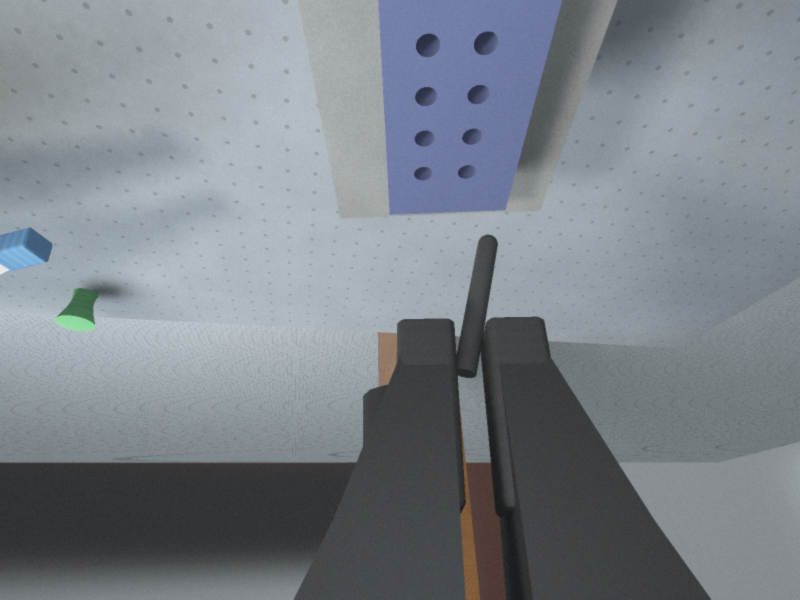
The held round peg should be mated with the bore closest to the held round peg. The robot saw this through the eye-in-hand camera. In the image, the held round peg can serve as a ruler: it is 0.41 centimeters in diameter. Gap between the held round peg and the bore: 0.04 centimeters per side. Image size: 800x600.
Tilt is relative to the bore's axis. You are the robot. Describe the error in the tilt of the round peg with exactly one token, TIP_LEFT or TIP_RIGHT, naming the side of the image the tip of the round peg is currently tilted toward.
TIP_RIGHT
